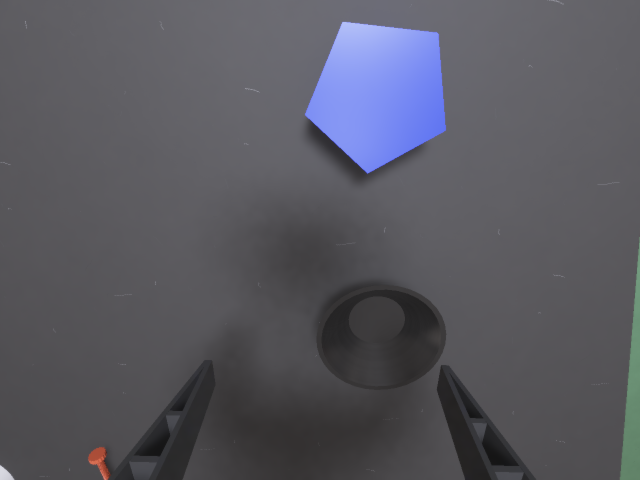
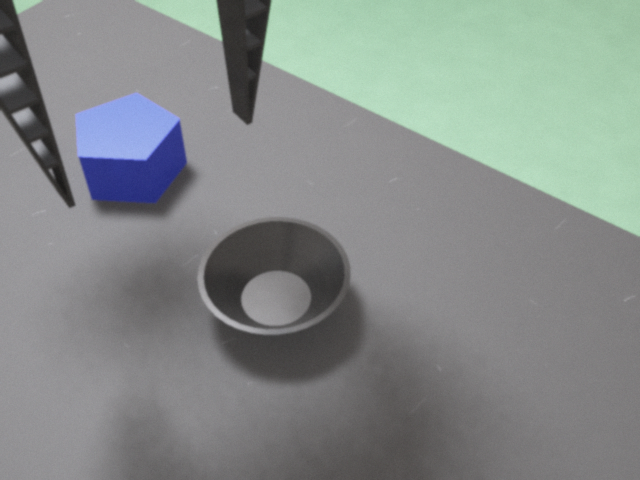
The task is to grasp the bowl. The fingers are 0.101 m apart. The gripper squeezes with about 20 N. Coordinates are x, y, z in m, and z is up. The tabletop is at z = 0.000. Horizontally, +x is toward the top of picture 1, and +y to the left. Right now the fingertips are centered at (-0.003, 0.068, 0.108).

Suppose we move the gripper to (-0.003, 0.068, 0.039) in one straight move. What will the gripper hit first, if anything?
Nothing

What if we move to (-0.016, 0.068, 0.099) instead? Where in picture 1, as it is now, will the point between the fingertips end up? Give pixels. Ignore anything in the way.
(325, 383)

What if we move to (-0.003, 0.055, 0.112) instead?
(354, 381)

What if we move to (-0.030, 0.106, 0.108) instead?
(246, 417)

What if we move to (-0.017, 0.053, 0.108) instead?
(356, 398)

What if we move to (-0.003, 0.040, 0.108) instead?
(389, 376)

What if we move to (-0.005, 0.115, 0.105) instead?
(223, 371)
